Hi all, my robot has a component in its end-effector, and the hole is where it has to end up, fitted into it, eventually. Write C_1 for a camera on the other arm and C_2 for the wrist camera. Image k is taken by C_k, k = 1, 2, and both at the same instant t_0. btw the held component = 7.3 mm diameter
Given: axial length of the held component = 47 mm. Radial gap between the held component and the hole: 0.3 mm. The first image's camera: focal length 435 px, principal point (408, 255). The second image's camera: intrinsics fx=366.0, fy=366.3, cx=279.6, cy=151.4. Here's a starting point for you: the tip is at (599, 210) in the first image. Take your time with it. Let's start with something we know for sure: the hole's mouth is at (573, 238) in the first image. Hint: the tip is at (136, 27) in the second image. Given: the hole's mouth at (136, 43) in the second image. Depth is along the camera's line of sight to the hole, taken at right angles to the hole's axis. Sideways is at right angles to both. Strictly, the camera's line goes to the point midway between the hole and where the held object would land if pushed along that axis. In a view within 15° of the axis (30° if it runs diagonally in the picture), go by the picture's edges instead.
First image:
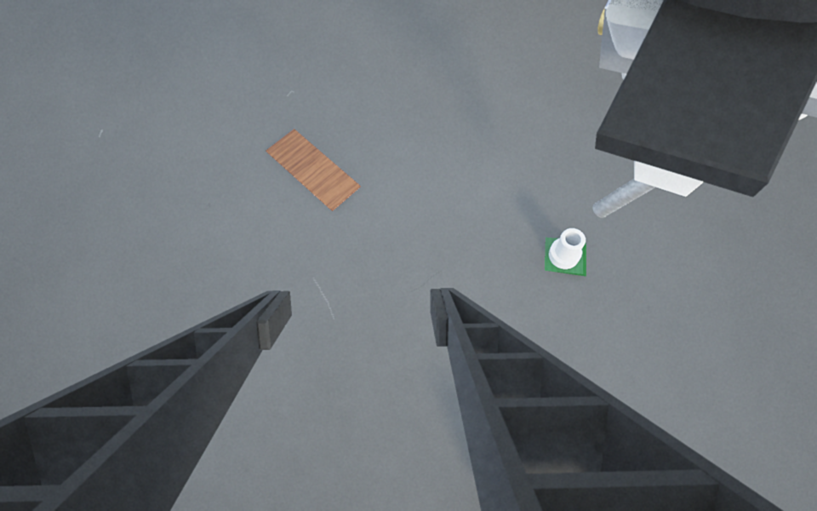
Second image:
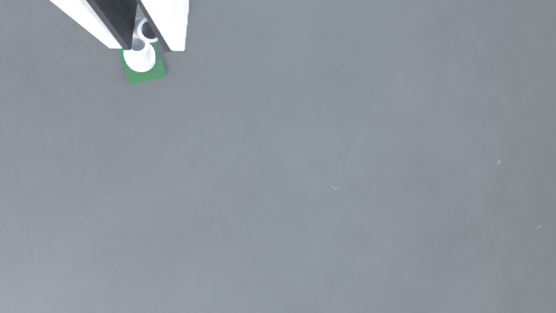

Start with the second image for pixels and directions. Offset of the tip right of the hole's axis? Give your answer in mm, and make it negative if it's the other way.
+1.5

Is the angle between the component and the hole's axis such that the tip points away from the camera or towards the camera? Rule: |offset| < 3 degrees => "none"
Away

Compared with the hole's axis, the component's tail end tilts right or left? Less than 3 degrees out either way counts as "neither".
Right

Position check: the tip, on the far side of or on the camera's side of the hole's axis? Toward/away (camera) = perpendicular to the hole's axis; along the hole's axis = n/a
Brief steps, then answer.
The second image: tip at (136, 27), hole at (136, 43)
The first image: tip at (599, 210), hole at (573, 238)
Let g be the gap along the axis, d the offset away from the second image's camera, and s the offset to the right in the second image
s ≈ 1.5 mm
In the second image it looks 6.0 mm out along the axis: 0.37 g + 0.93 d - 0.01 s = 6.0
In the first image it looks 15.9 mm out along the axis: 0.48 g - 0.3 d + 0.82 s = 15.9
Solving: g = 27.7 mm, d = -4.6 mm
Answer: Camera's side
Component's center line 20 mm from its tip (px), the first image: (635, 188)
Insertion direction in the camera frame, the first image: [0.10, 0.40, 0.91]
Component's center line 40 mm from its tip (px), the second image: (147, 29)
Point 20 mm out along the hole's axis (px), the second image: (132, 25)
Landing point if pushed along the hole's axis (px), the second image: (142, 51)
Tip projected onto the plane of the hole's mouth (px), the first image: (582, 237)

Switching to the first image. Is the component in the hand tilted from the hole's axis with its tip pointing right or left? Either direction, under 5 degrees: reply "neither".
Left
